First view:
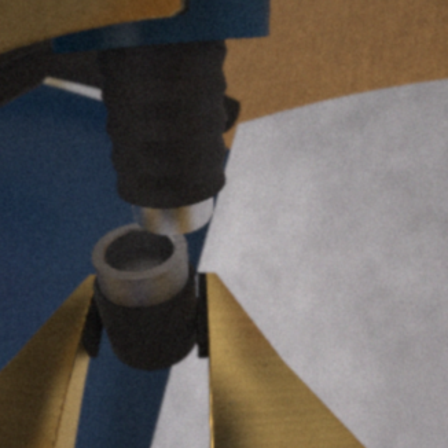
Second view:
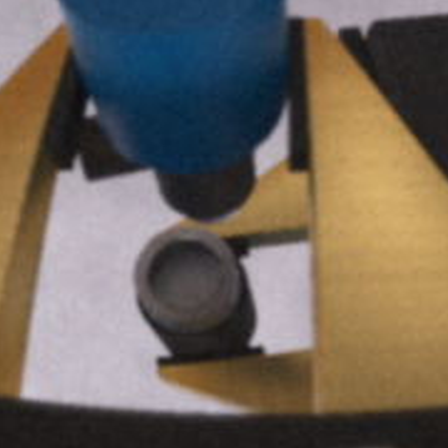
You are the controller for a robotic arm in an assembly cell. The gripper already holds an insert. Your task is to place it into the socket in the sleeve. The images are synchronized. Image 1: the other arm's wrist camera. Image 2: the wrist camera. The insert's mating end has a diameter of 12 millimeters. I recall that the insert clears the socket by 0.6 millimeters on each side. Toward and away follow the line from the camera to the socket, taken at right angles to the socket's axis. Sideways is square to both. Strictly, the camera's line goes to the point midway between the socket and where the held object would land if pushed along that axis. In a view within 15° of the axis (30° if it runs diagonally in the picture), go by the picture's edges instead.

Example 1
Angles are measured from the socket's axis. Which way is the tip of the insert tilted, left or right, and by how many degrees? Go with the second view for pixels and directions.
Left, 3 degrees

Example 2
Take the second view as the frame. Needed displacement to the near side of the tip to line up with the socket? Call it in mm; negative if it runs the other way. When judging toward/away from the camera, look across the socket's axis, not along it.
6.0
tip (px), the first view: [173, 212]
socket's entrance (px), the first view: [138, 247]
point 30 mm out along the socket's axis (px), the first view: [117, 87]
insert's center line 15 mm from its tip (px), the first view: [165, 117]
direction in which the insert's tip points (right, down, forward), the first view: [0.02, 0.70, 0.72]
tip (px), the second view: [210, 194]
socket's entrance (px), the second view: [183, 272]
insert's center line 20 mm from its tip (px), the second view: [196, 120]
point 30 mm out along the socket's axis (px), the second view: [143, 182]
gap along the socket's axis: 11.6 mm
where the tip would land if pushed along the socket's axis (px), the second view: [220, 227]
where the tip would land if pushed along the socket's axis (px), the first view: [178, 271]
